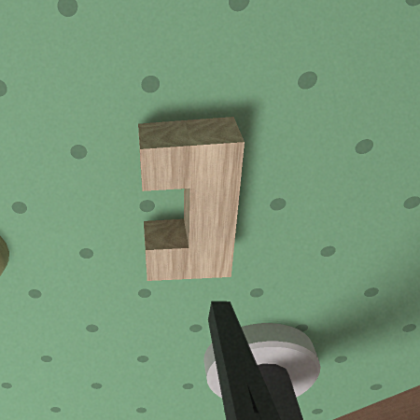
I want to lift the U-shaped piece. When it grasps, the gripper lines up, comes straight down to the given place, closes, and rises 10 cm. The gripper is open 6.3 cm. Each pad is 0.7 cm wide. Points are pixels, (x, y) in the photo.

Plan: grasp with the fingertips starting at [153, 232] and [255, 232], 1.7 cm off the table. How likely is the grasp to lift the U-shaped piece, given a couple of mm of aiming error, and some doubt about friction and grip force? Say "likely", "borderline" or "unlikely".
borderline
